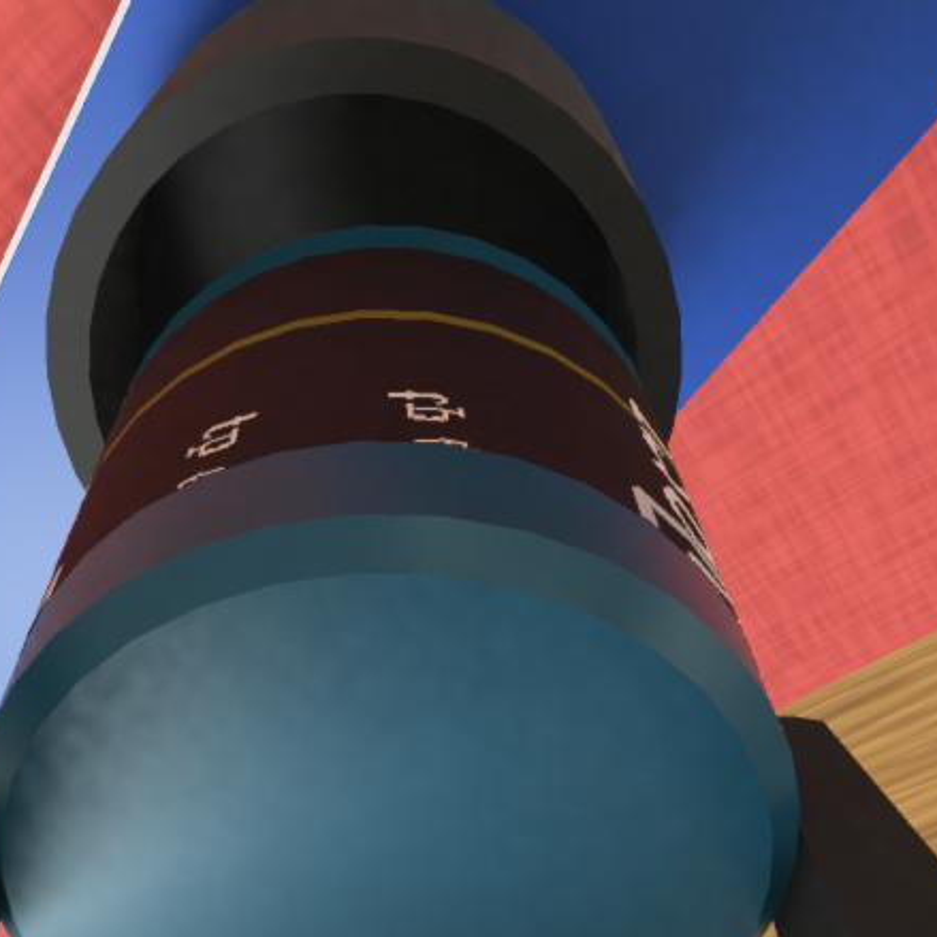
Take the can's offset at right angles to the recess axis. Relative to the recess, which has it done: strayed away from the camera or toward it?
away
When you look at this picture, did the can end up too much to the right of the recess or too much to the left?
right
